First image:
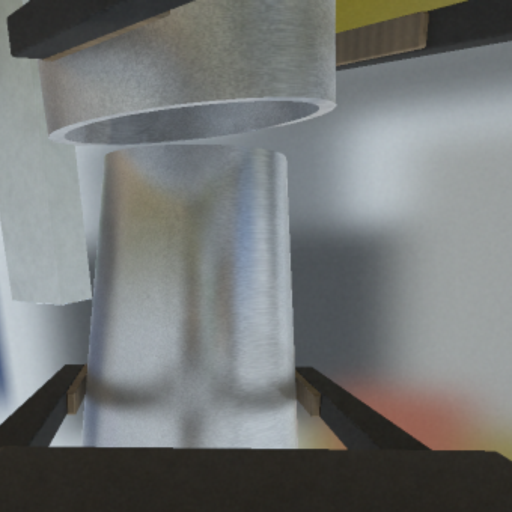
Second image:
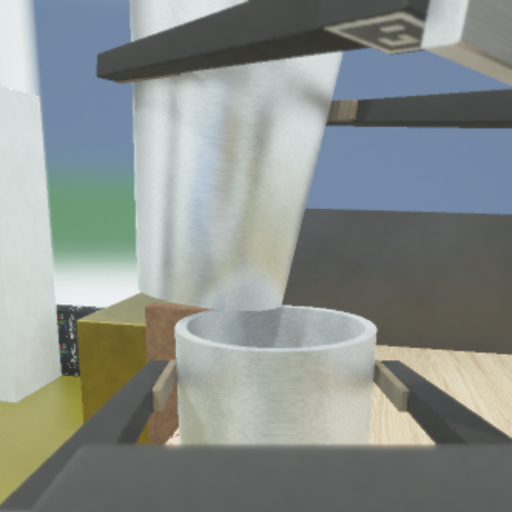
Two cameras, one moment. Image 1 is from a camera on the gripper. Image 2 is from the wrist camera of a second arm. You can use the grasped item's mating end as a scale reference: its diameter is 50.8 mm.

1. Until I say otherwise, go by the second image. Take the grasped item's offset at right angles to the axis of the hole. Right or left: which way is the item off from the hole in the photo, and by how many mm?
Left, 21 mm
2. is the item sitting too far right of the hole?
no
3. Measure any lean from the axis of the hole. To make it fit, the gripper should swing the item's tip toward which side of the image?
Right
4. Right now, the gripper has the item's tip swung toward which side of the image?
Left
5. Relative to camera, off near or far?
Far
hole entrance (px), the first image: (189, 125)
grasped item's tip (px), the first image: (194, 159)
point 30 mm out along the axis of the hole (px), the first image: (200, 261)
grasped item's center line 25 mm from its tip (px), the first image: (192, 249)
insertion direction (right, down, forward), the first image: [-0.10, -0.96, -0.27]
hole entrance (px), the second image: (275, 324)
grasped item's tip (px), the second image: (210, 294)
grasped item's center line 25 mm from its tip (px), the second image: (218, 221)
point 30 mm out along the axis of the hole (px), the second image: (276, 226)
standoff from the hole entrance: 5 mm
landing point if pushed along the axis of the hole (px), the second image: (210, 308)
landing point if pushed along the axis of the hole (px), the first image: (193, 140)
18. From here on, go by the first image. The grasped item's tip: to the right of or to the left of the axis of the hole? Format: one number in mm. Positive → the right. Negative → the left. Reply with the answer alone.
+1
